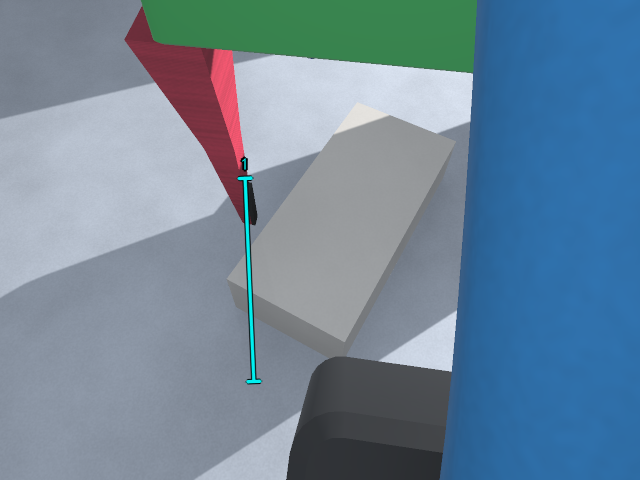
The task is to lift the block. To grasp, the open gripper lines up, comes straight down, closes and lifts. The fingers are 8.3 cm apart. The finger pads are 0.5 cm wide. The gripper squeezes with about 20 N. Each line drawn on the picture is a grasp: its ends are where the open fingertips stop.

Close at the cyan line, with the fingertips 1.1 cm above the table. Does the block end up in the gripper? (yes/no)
no

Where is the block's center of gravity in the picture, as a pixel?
[349, 221]
